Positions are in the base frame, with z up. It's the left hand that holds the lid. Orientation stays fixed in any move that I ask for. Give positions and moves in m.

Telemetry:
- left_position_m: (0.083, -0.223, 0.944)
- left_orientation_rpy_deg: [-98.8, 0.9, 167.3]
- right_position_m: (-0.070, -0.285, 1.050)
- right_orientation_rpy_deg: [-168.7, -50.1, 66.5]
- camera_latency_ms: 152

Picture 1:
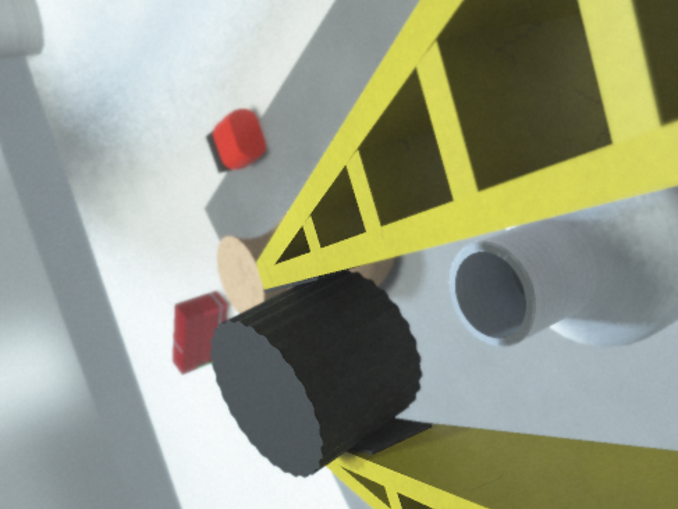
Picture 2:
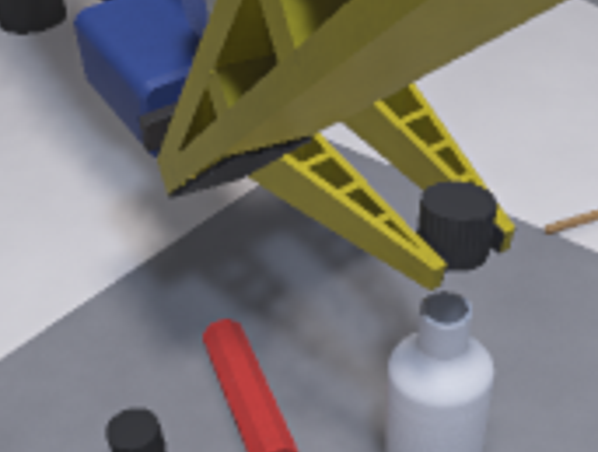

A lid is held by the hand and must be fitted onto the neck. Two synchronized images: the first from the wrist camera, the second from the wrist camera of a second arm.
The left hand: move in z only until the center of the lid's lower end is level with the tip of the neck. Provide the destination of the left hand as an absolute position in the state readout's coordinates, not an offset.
(0.083, -0.223, 0.914)
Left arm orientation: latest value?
[-98.8, 0.9, 167.3]
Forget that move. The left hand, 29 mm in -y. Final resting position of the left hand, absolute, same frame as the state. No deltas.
(0.083, -0.252, 0.944)
